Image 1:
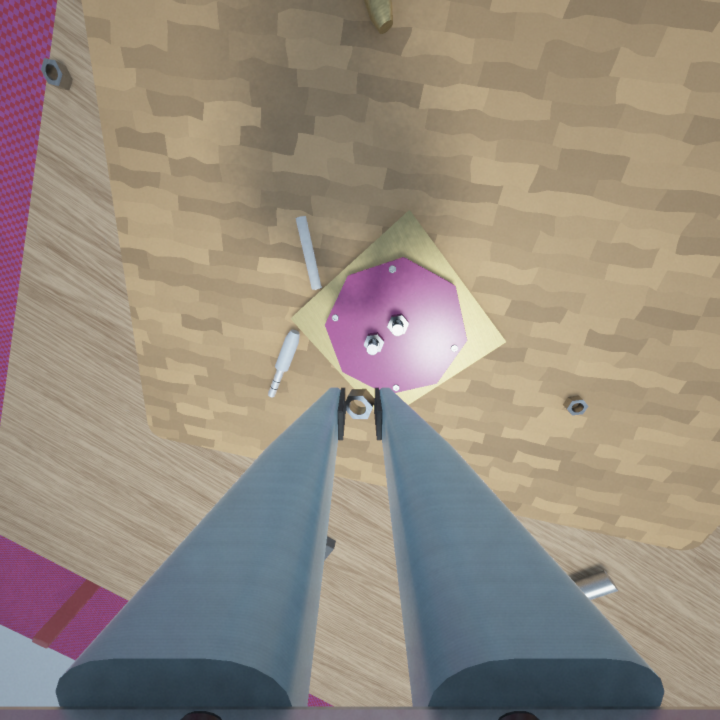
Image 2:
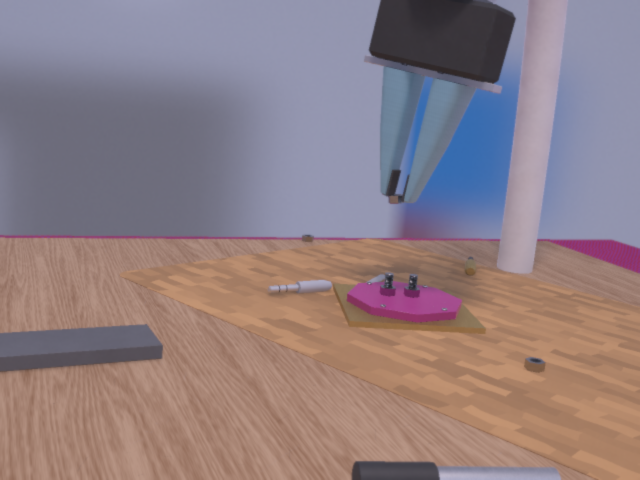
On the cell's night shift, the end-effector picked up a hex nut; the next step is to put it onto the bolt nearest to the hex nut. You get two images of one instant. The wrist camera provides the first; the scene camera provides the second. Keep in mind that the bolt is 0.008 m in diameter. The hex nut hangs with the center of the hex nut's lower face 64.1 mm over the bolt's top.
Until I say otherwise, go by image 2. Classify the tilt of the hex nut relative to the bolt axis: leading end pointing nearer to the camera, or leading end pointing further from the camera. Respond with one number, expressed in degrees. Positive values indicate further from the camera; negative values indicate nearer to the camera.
-1
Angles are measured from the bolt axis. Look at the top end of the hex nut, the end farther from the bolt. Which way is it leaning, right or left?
Left
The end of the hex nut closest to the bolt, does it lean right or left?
It leans right.
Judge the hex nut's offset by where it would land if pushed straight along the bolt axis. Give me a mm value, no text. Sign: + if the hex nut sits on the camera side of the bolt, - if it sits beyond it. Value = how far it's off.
3.0
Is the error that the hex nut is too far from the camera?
No
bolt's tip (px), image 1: x=372, y=349
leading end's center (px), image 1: x=361, y=399
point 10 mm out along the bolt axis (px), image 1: x=370, y=354
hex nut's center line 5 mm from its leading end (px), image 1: x=358, y=405
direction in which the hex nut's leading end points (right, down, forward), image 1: [0.28, -0.42, 0.86]
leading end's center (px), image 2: x=396, y=202
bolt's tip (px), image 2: x=389, y=273
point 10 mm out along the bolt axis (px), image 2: x=390, y=262
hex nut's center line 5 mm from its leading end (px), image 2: x=396, y=197
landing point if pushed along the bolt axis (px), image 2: x=388, y=274
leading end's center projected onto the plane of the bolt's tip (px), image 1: x=373, y=353
